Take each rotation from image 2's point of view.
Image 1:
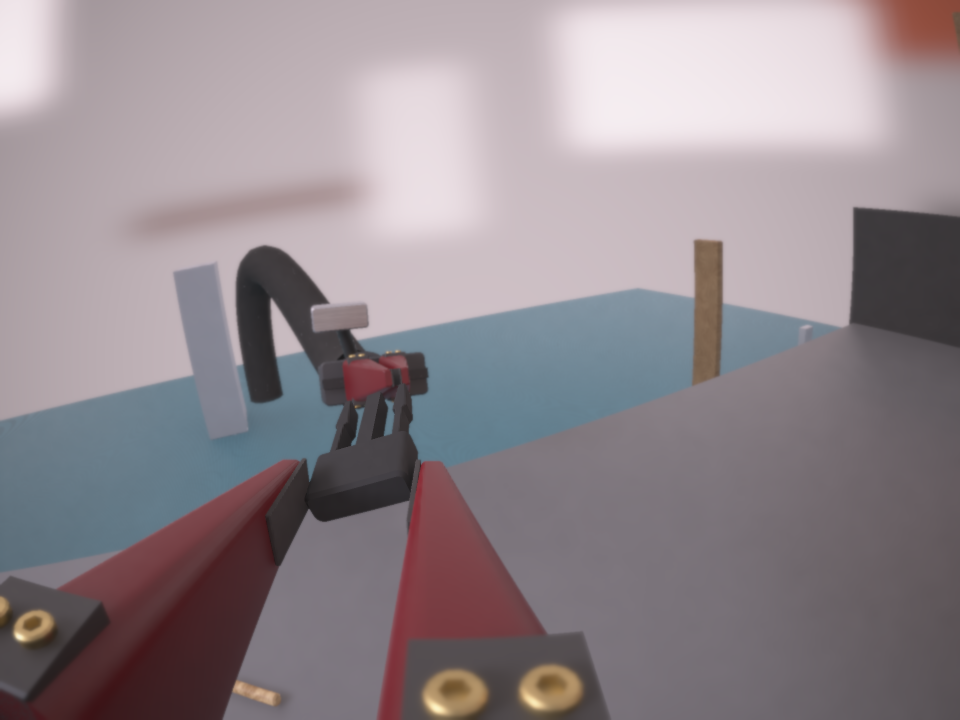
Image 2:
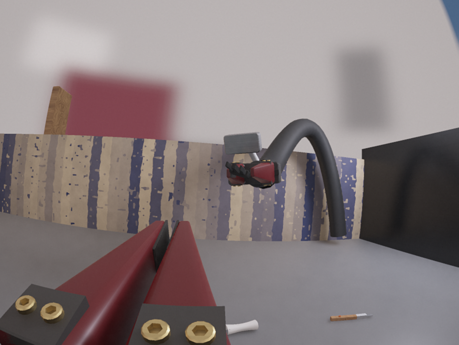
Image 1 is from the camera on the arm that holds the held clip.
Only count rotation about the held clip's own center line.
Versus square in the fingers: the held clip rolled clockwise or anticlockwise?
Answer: clockwise
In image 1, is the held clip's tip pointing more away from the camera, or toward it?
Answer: away
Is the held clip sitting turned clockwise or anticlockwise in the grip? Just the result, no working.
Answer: clockwise
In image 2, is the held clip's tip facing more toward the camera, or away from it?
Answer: toward
